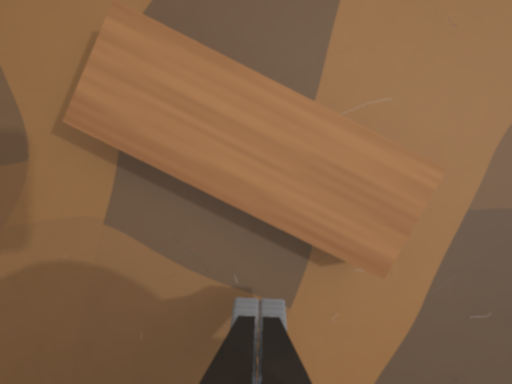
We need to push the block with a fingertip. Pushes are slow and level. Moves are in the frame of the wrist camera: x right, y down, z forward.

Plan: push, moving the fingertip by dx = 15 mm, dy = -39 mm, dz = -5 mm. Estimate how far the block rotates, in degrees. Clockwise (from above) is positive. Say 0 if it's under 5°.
-19

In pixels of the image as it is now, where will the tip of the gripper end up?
(308, 181)

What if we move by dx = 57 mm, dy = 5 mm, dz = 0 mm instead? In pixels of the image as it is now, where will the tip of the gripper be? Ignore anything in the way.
(440, 324)

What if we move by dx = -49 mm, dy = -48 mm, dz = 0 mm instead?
(102, 153)

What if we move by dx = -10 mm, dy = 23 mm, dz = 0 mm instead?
(227, 379)

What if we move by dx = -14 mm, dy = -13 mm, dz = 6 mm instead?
(216, 262)
